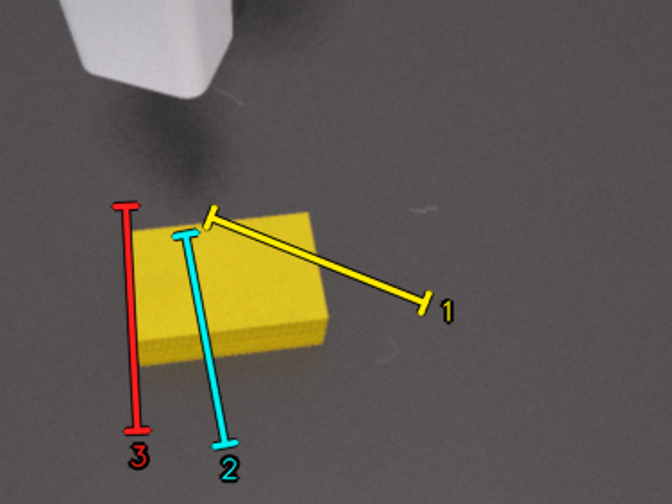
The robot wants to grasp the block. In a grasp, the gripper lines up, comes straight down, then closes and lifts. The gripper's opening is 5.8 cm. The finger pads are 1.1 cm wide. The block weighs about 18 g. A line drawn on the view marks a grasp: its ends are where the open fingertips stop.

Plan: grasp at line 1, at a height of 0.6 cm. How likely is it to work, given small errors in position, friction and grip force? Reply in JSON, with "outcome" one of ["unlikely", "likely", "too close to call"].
{"outcome": "unlikely"}
